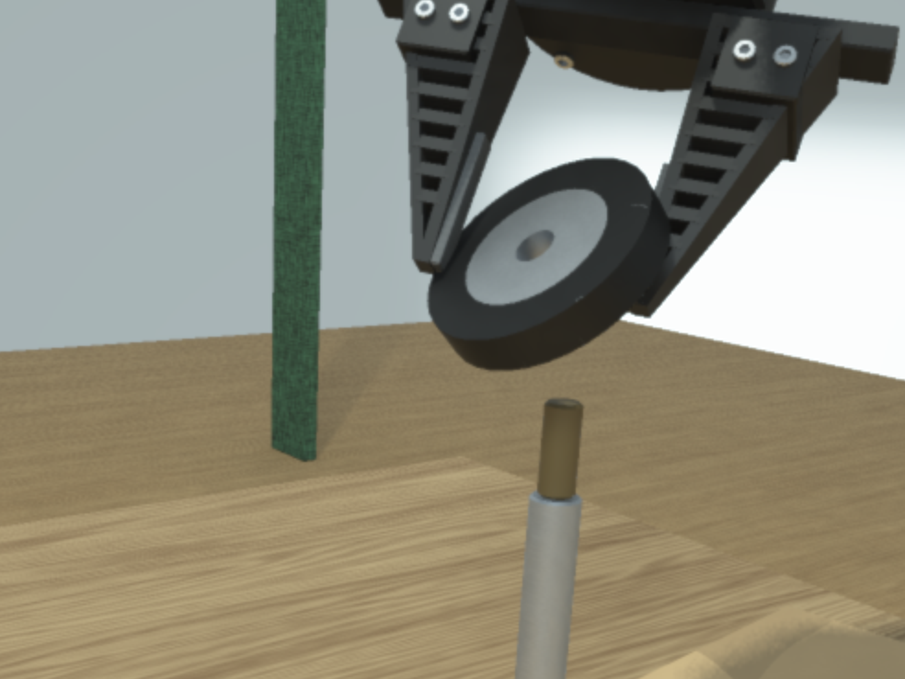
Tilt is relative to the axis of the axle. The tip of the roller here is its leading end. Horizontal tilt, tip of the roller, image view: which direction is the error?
Right

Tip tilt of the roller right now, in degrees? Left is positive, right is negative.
-31°

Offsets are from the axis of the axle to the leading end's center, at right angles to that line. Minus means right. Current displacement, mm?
4 mm

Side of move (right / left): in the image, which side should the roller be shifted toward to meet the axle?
Right

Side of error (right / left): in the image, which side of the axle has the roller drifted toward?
Left

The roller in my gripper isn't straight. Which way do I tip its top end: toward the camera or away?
Away from the camera.

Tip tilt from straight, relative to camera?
32° away from the camera.
